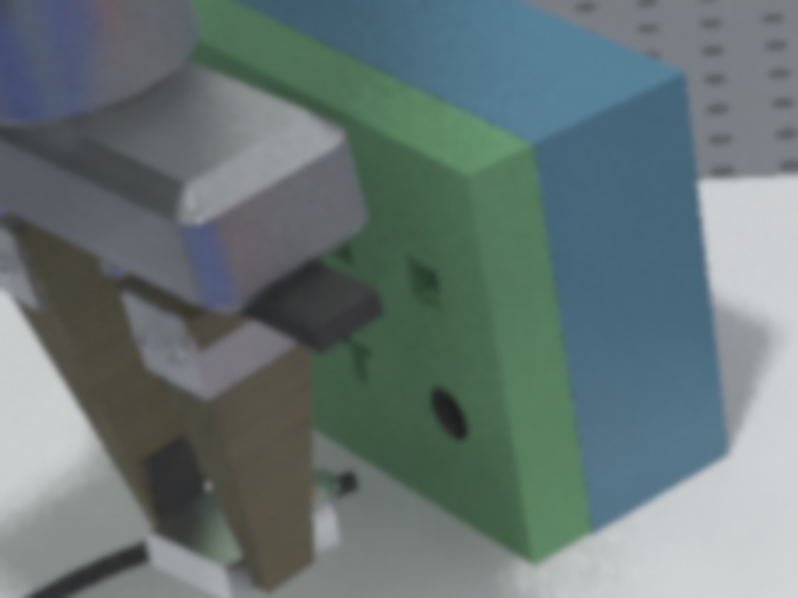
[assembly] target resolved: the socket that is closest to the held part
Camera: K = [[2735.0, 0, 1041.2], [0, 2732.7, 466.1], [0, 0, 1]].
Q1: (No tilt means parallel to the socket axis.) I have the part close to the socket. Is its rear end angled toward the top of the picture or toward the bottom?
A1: Bottom
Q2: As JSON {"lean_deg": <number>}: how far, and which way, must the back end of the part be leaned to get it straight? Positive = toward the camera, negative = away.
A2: {"lean_deg": -9}
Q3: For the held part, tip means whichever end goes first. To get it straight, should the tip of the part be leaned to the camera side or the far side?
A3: Lean it 9° to the camera side.
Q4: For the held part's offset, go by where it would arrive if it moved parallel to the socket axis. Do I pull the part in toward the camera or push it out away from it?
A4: Pull it in toward the camera, 2.7 mm.
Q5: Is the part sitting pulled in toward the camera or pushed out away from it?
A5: Pushed out away from the camera, 2.7 mm.
